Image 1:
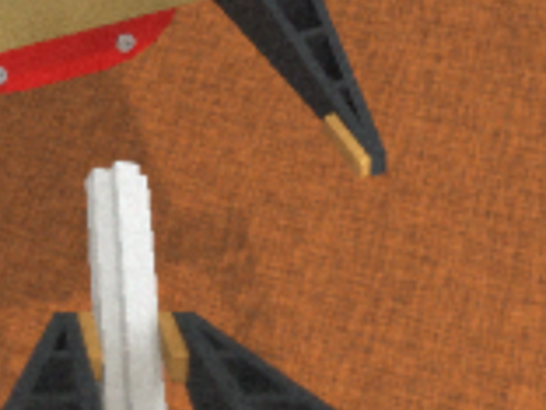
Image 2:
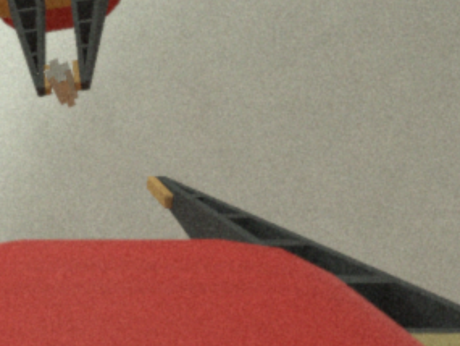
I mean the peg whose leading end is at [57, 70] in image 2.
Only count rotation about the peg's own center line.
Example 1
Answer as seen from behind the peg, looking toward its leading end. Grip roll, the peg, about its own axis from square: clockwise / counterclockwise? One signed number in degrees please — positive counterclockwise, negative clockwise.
-17

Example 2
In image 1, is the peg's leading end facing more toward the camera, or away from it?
Away

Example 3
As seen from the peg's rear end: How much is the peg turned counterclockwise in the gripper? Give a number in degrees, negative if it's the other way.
-17
